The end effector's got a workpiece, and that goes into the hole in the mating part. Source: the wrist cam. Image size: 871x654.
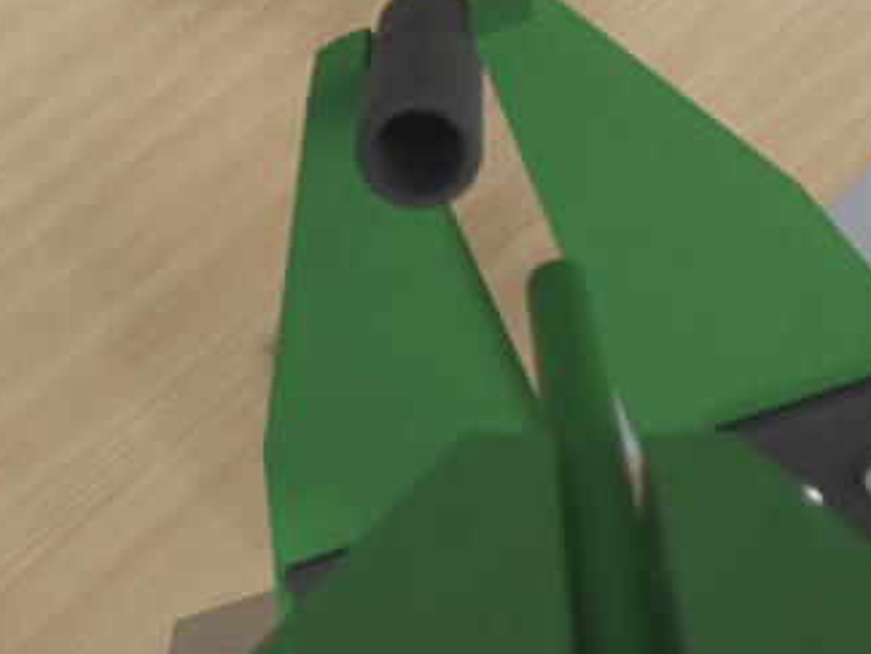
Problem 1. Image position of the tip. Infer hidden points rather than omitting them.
(558, 287)
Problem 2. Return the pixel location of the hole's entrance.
(418, 153)
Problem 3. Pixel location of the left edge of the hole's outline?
(371, 153)
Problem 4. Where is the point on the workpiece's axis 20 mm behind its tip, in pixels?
(592, 493)
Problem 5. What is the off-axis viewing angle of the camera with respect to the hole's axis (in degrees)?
25.9
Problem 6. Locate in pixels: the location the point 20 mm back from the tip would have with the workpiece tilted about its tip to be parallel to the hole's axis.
(575, 476)
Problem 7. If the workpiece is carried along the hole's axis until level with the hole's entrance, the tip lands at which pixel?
(557, 276)
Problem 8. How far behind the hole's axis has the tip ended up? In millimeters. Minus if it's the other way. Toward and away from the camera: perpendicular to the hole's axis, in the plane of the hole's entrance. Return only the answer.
9.5
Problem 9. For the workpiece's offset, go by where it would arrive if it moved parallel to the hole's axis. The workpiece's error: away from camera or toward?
Away from the camera.
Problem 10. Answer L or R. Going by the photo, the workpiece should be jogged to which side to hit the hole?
L
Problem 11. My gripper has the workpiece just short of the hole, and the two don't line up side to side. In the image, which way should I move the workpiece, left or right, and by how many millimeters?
Left, 9.6 mm
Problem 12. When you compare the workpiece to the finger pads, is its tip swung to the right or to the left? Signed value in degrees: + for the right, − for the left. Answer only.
-2.8
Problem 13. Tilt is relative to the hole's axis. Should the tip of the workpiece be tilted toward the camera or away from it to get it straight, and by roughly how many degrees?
Away from the camera, 3.3°
